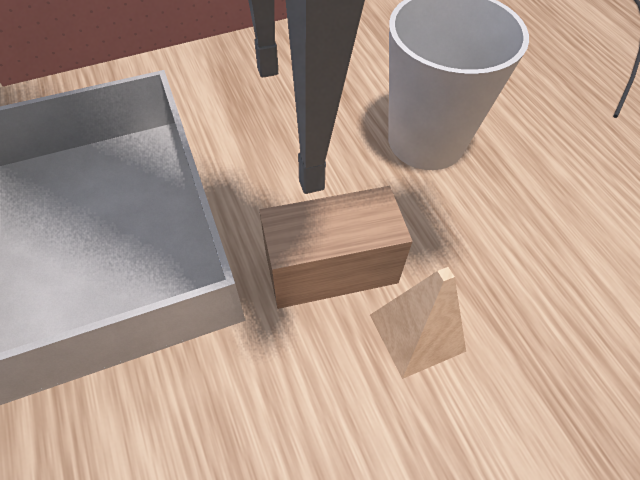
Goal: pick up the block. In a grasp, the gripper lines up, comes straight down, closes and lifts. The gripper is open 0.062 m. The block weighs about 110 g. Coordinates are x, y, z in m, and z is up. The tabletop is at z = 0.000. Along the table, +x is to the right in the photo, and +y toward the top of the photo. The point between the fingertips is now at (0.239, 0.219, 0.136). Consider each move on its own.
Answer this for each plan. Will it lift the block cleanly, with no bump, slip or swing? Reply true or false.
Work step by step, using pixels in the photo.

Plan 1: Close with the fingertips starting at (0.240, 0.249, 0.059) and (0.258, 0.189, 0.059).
Open fingertips: (296, 183) and (327, 271)
Their height above the table: 0.059 m
Way in: clear.
Between the pads: nothing. They close 0.008 m short of it.
Answer: false

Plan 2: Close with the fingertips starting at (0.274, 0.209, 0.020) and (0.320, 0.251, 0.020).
Open fingertips: (350, 274) and (417, 220)
Their height above the table: 0.020 m
Way in: a finger hits the block at (348, 244).
Answer: false

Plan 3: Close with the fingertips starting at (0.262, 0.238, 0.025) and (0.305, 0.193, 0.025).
Open fingertips: (331, 230) and (405, 293)
Their height above the table: 0.025 m
Way in: a finger hits the pyramid at (421, 283).
Answer: false

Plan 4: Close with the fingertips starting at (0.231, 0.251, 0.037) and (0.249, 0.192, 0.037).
Open fingertips: (282, 202) and (309, 286)
Their height above the table: 0.037 m
Way in: clear.
The fingers overlap it by 0.015 m from their tips.
Width at the pads: 0.042 m
Once gripped, the pads press on it about 5° from head-on.
Weight: about 110 g
Center of mass: (332, 248), 0.023 m horizontally from the middle of where it's gripped
The pads can hold that.
Answer: true

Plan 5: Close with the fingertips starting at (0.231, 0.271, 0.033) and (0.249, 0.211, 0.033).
Open fingertips: (284, 182) and (310, 260)
Their height above the table: 0.033 m
Way in: a finger hits the block at (303, 247).
Answer: false
